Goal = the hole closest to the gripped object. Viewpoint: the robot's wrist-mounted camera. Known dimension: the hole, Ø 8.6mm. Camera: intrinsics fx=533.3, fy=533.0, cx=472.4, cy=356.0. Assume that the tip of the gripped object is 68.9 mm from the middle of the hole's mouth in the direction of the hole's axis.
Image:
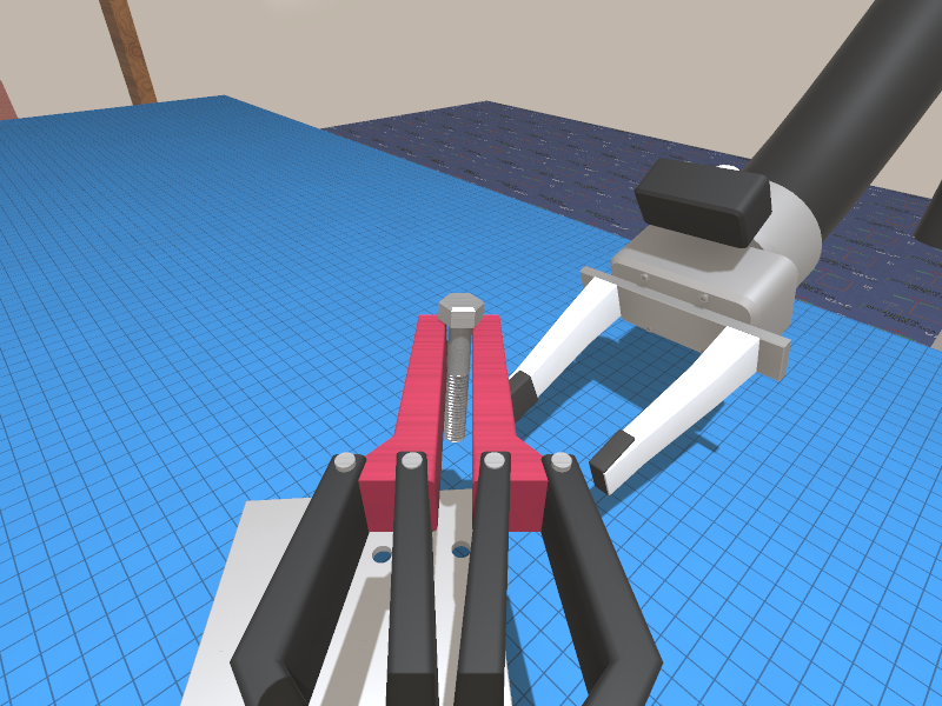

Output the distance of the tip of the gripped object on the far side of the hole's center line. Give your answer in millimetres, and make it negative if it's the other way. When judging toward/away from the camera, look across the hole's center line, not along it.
0.0
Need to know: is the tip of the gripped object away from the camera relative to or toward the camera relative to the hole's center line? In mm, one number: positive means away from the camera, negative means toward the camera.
0.0
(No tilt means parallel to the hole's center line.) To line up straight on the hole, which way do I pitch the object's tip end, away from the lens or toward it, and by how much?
Away from the lens, 5°
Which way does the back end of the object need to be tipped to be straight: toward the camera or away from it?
The back end needs to be tipped toward the camera.
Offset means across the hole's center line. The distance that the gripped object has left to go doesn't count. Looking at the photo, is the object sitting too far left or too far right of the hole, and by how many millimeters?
Too far left, 2.7 mm
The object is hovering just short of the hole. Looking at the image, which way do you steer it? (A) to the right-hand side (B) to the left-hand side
A
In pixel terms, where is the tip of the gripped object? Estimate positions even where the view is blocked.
(454, 436)
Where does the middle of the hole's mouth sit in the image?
(461, 549)
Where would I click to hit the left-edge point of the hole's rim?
(451, 549)
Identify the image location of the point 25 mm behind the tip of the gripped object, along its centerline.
(457, 378)
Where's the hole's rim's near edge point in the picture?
(461, 558)
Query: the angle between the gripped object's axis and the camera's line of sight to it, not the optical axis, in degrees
51°
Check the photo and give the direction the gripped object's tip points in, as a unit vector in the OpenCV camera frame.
[-0.06, 0.86, 0.51]
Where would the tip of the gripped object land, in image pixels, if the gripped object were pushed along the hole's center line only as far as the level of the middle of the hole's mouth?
(454, 549)
